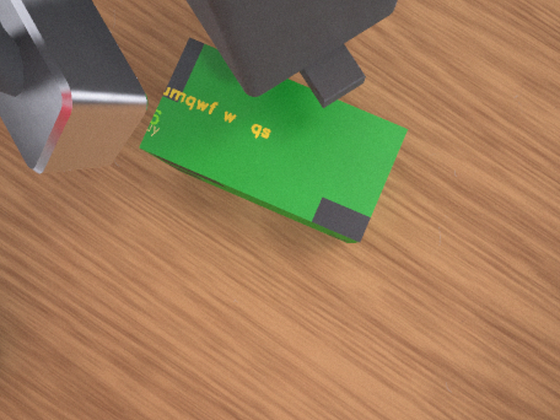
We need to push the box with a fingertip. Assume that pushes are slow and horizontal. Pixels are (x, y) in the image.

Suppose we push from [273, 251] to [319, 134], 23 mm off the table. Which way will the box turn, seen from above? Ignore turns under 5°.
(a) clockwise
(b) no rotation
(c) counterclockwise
c
